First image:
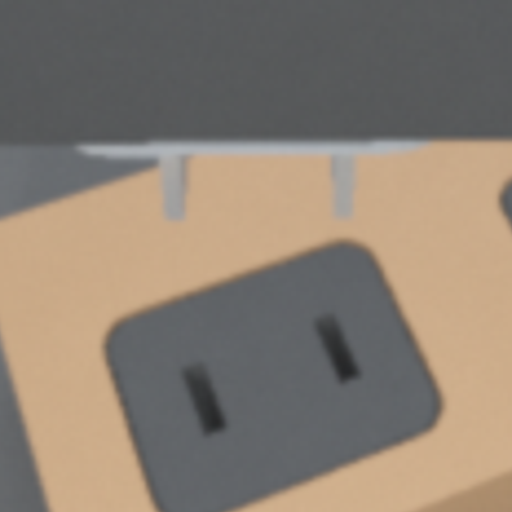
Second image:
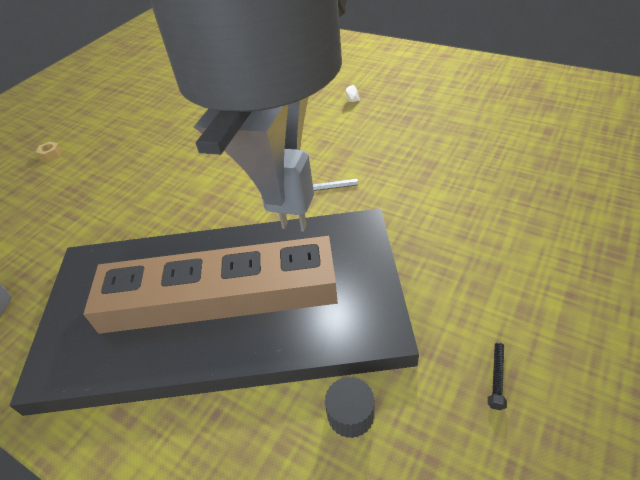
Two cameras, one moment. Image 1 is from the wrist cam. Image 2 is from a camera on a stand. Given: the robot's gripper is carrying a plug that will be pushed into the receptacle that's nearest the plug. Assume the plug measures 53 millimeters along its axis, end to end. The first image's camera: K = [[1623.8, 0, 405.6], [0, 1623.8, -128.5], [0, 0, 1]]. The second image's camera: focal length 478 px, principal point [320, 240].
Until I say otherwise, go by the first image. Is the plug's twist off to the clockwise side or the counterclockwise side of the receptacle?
clockwise
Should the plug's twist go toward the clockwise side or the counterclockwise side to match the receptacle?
counterclockwise
